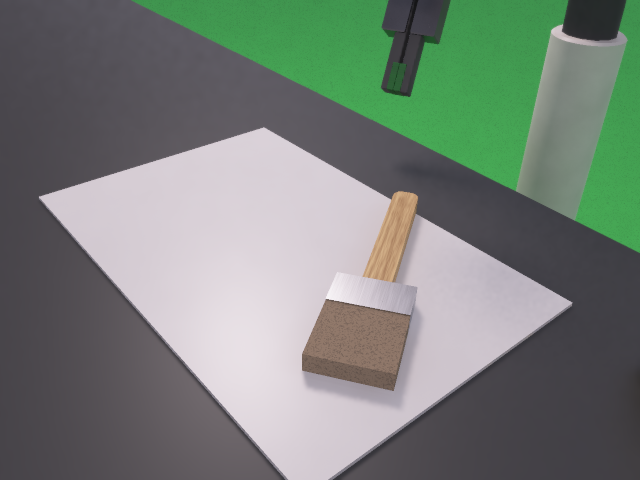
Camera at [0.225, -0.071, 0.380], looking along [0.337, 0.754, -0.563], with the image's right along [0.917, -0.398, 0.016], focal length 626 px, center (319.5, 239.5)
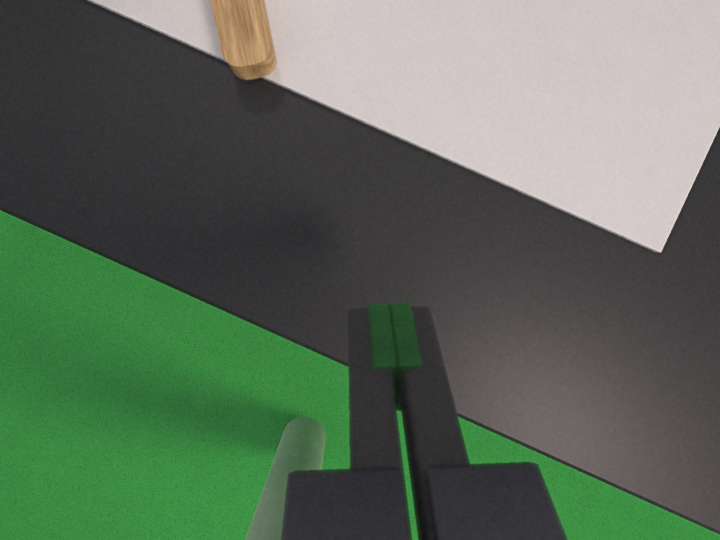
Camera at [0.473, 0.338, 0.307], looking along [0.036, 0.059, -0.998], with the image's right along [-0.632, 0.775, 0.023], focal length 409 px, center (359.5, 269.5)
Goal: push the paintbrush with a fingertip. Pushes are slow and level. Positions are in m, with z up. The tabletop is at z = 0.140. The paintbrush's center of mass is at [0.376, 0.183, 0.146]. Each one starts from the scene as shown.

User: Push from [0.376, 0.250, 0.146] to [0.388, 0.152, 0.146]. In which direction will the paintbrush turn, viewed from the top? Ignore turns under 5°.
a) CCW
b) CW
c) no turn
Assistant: b

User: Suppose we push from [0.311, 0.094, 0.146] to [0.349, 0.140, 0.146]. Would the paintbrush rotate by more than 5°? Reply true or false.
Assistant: false

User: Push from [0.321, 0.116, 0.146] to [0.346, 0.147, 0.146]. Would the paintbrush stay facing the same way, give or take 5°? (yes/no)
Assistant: yes

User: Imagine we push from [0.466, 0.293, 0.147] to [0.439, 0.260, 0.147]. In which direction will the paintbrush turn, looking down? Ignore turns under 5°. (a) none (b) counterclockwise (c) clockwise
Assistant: a

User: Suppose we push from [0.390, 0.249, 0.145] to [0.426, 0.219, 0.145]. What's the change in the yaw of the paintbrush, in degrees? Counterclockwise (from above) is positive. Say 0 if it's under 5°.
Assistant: -21

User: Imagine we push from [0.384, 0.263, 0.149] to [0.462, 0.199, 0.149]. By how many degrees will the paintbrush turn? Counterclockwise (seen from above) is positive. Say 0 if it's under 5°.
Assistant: -39
